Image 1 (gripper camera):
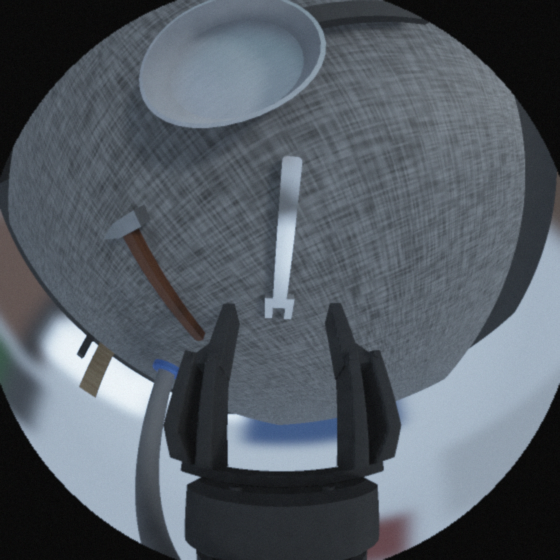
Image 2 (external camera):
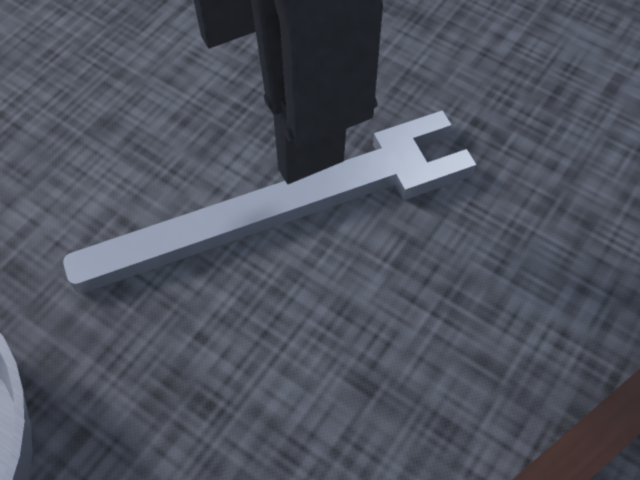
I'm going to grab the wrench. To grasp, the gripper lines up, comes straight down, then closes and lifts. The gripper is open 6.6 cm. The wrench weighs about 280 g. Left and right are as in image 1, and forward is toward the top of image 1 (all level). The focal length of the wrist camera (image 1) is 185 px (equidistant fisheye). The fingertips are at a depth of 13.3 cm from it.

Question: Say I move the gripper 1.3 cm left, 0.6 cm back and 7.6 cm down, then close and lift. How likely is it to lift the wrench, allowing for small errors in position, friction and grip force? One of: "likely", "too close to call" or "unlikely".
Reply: too close to call

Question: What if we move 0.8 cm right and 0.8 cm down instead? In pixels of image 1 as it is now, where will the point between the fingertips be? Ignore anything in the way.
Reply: (293, 307)

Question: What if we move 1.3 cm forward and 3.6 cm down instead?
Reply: (282, 271)

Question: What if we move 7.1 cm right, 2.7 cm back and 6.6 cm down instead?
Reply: (344, 284)

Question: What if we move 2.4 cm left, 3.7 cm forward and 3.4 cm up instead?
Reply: (231, 317)
